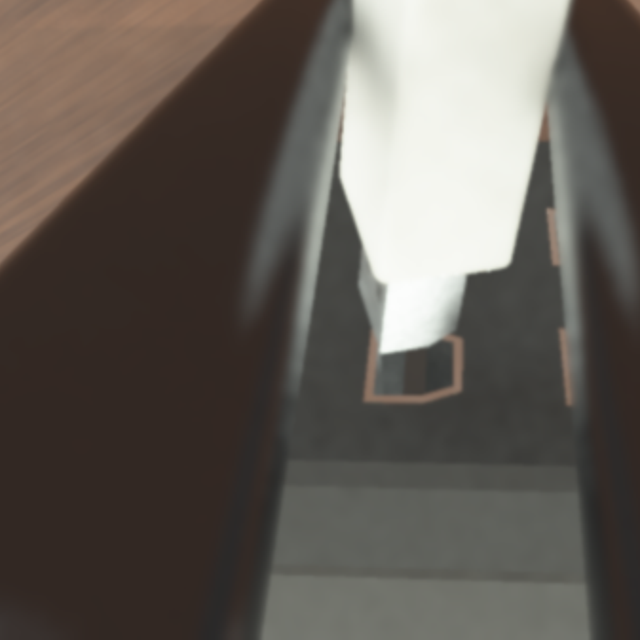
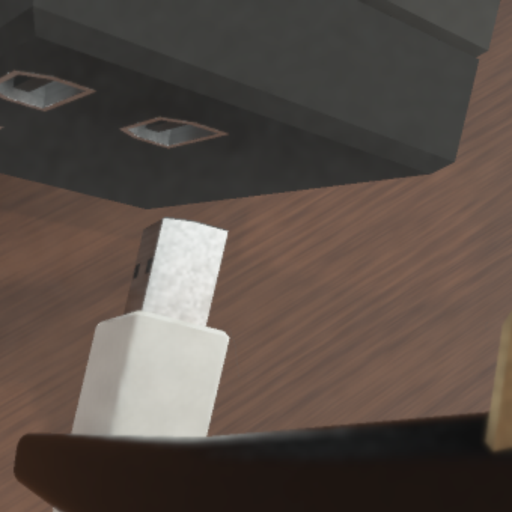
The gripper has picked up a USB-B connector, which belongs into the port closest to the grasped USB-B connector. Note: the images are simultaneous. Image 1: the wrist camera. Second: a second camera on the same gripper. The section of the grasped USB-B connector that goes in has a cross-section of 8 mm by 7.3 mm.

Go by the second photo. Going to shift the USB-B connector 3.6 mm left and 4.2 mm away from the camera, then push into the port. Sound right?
Not yet. Swing the USB-B connector's tail end 3° right and 9° away from the camera, pivoting on its leading end. Roll it 19° clockwise, as seen from its tail end. Then make that move, and slide it straight in.
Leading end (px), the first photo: (408, 314)
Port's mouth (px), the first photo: (414, 363)
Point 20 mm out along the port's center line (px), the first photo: (407, 209)
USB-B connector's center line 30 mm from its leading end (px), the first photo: (446, 41)
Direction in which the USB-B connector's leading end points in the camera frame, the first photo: [-0.08, 0.78, 0.63]
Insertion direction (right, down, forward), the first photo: [0.04, 0.83, 0.55]
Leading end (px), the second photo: (182, 229)
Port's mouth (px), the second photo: (168, 132)
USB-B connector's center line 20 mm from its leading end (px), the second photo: (144, 392)
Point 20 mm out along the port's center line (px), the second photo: (139, 293)
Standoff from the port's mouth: 12.3 mm
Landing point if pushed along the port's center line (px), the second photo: (202, 123)
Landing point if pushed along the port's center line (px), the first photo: (412, 405)
